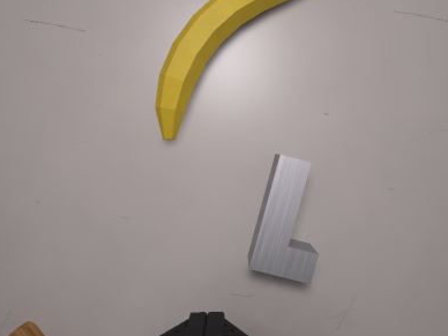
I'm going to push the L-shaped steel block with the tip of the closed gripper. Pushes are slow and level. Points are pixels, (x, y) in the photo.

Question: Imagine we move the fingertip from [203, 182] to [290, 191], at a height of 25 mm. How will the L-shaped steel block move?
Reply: It slides, and turns clockwise by about 35° (seen from above).
